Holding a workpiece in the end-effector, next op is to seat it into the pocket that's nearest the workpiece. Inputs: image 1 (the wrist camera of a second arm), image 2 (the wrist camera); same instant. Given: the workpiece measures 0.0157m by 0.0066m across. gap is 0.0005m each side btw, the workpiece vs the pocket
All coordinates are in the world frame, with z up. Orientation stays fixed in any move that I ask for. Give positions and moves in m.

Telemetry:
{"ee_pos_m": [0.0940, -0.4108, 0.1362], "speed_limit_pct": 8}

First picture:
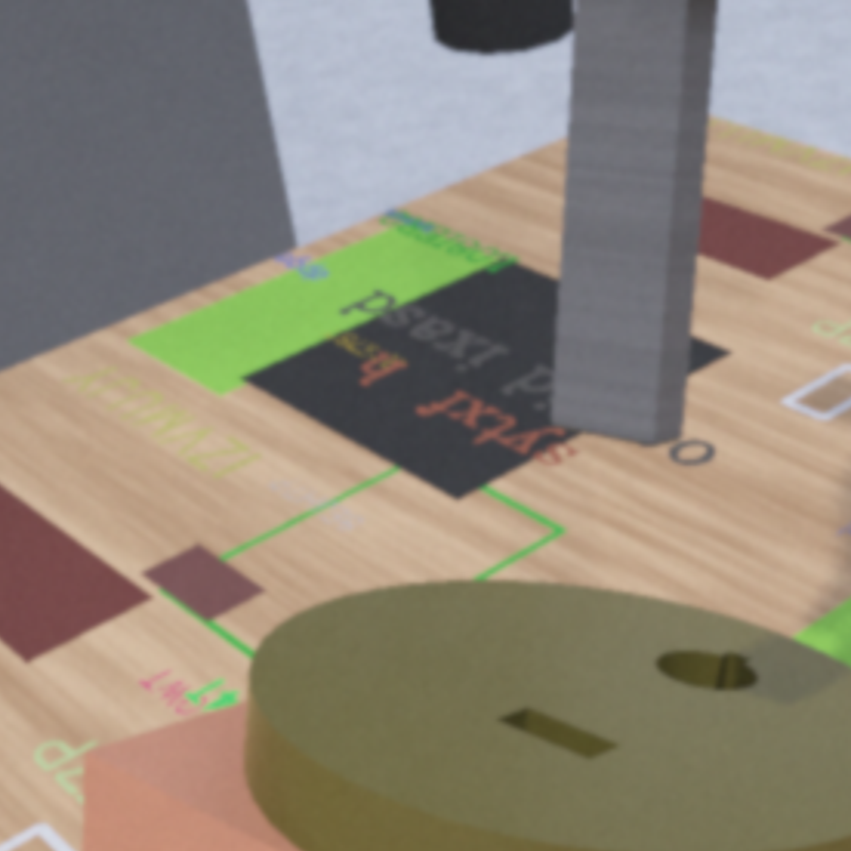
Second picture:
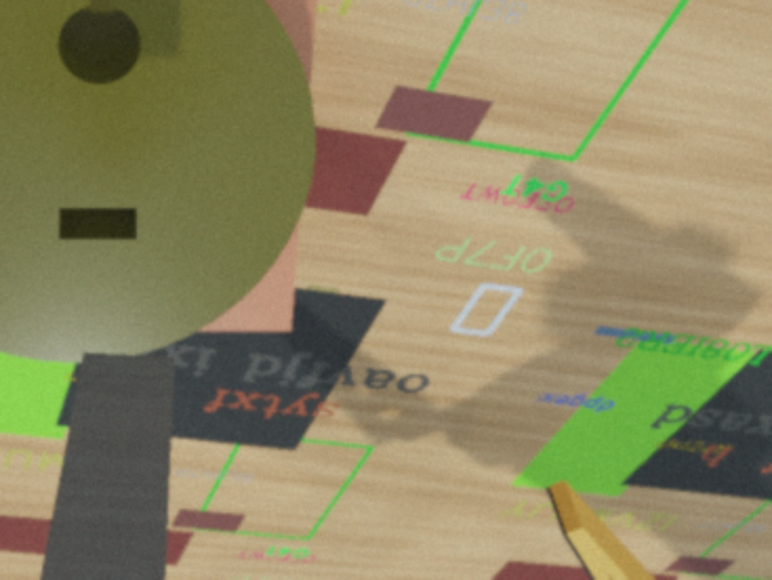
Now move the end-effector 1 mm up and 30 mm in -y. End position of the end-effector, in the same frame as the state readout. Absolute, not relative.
[0.0940, -0.4408, 0.1372]
